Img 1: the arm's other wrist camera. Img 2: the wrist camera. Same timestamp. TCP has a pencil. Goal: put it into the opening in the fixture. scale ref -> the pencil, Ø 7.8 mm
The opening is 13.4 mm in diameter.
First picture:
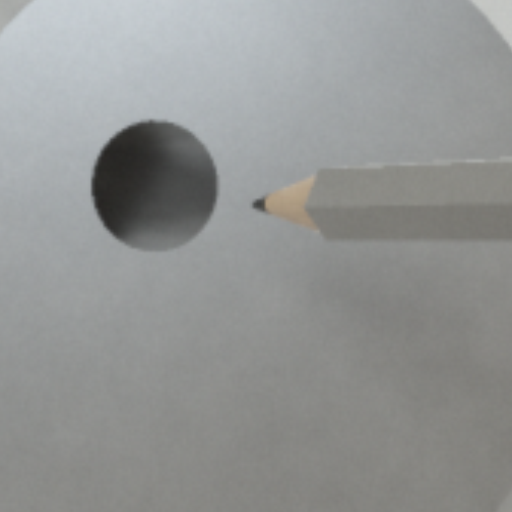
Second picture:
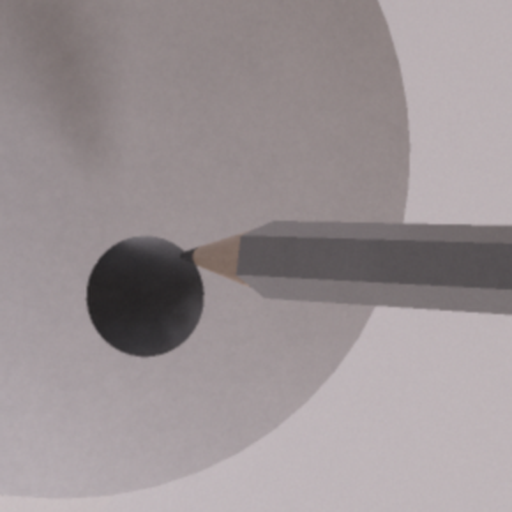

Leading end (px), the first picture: x=255, y=204
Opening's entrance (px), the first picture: x=156, y=186
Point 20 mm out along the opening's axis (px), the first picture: x=269, y=185
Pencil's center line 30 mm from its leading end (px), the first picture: x=433, y=200
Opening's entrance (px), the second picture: x=147, y=296
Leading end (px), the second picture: x=183, y=255
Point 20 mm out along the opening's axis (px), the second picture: x=250, y=296
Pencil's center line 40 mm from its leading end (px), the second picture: x=431, y=266
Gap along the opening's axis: 11 mm
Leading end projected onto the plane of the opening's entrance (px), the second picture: x=129, y=257
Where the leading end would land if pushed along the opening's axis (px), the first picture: x=196, y=204
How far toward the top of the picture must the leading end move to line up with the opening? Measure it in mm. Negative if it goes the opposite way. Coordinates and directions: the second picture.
-4
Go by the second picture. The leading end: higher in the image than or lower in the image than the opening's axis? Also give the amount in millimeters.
Higher, 4 mm
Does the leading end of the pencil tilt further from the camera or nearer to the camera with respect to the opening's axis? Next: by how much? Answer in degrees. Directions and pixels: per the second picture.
Nearer, 1°
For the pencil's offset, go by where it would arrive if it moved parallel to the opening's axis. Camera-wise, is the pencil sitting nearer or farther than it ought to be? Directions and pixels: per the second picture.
nearer
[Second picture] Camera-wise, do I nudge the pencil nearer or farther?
farther
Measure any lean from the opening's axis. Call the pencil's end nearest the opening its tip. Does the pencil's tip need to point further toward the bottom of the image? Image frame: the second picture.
Yes
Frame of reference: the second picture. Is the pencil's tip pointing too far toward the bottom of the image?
No
